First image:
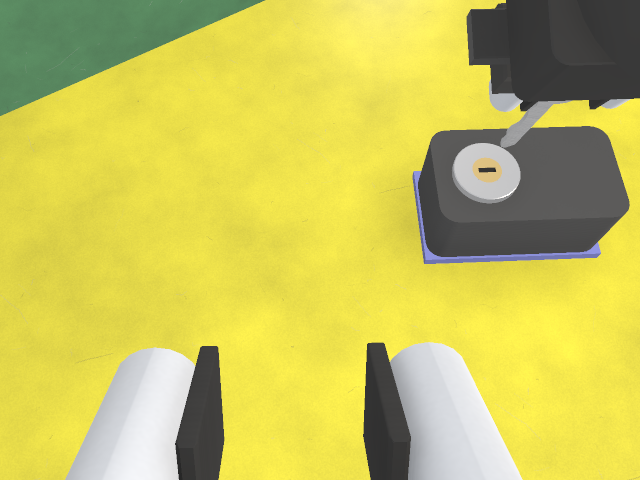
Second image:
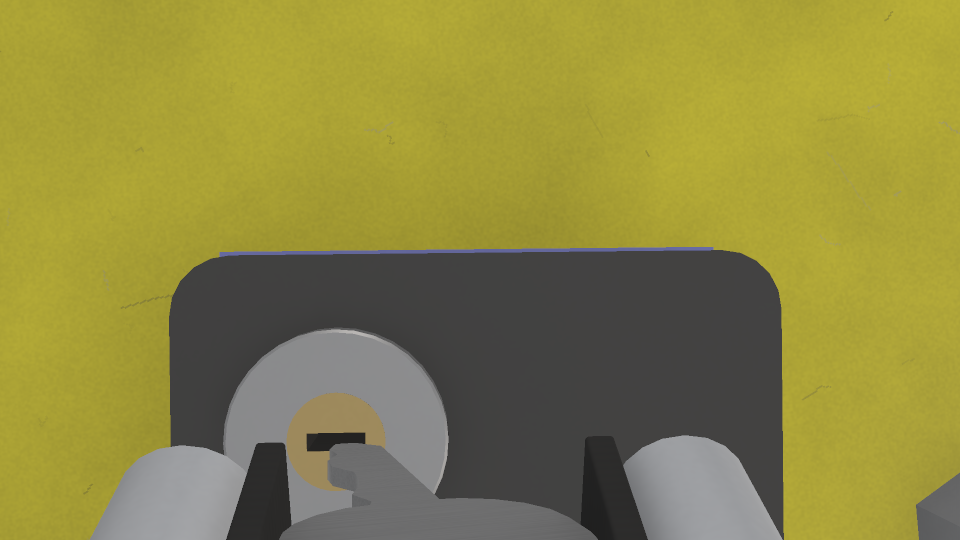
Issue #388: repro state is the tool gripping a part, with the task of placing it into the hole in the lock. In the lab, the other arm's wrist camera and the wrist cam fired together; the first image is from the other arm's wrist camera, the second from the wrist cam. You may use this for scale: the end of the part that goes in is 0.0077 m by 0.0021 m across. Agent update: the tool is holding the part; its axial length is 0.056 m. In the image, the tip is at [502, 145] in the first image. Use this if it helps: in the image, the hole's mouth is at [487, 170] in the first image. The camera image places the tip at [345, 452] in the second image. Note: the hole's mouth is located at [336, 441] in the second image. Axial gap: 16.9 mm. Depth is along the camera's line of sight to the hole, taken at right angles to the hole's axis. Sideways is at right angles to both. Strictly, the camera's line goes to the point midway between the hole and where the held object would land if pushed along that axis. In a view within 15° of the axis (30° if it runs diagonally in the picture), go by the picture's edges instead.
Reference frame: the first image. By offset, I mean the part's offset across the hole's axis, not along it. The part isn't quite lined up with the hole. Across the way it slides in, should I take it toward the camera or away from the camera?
toward
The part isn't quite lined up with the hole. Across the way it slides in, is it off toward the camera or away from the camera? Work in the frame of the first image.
away
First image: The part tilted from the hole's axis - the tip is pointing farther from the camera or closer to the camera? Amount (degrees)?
7° closer
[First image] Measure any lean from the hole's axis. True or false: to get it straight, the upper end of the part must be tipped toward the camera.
True
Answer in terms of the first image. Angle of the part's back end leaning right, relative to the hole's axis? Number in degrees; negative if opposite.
13
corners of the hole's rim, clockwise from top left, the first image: [478, 168], [495, 167], [496, 172], [478, 172]
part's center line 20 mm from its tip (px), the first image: [528, 117]
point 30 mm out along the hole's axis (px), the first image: [506, 130]
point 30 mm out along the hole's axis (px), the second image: [307, 493]
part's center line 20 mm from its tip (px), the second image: [377, 489]
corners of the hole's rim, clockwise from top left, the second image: [306, 433], [365, 432], [365, 450], [306, 451]
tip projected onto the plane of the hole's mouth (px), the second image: [356, 428]
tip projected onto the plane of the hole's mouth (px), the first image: [492, 166]
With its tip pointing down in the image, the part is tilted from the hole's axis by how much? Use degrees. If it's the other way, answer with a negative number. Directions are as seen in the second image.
0
